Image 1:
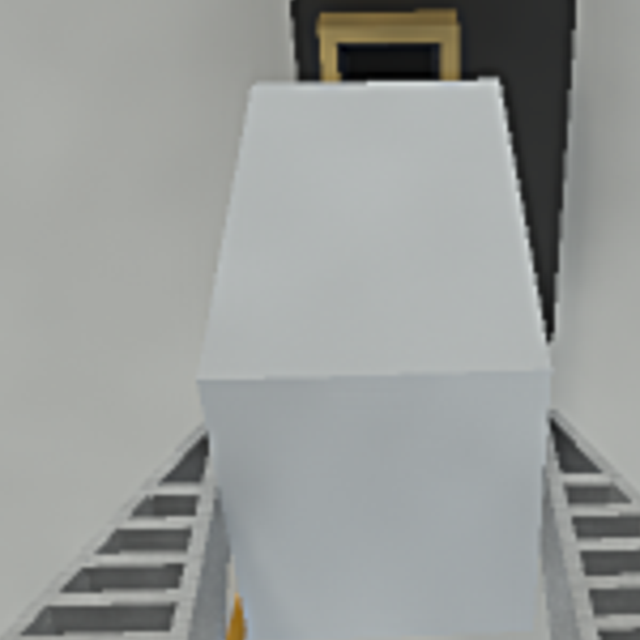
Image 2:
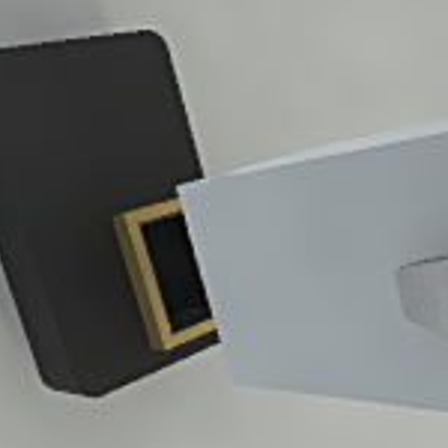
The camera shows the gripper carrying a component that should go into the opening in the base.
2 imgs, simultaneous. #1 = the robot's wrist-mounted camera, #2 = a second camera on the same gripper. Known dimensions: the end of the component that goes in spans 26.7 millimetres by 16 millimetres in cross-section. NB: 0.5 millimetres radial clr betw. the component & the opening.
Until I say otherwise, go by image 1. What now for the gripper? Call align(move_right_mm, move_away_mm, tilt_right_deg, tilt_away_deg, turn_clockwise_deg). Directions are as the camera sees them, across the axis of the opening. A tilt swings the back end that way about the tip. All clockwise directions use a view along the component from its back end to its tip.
align(2.0, 0.1, 0, 0, 0)
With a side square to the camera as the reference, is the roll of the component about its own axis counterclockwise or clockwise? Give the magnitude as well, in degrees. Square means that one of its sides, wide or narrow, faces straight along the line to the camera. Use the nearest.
Counterclockwise, 2°
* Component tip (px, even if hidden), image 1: (382, 158)
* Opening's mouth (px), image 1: (392, 120)
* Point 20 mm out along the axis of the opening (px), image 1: (394, 172)
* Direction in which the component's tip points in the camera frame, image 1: [-0.06, -0.68, 0.73]
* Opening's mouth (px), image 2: (186, 268)
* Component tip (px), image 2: (225, 265)
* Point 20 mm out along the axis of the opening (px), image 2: (231, 266)
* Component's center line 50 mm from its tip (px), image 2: (371, 256)
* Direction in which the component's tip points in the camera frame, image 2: [-0.68, 0.00, 0.74]
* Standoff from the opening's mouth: 15.0 mm
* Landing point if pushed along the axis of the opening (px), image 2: (192, 267)
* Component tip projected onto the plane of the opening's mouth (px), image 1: (381, 119)
